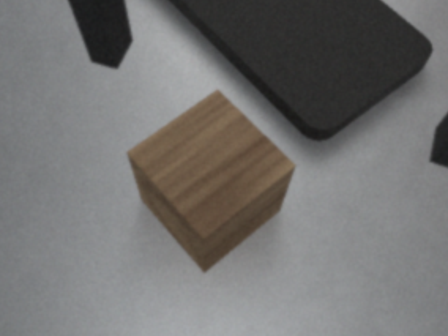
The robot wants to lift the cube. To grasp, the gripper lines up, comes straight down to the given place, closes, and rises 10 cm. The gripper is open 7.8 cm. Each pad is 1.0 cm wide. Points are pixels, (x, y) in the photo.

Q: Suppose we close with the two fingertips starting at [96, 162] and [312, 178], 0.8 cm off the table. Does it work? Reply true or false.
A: false
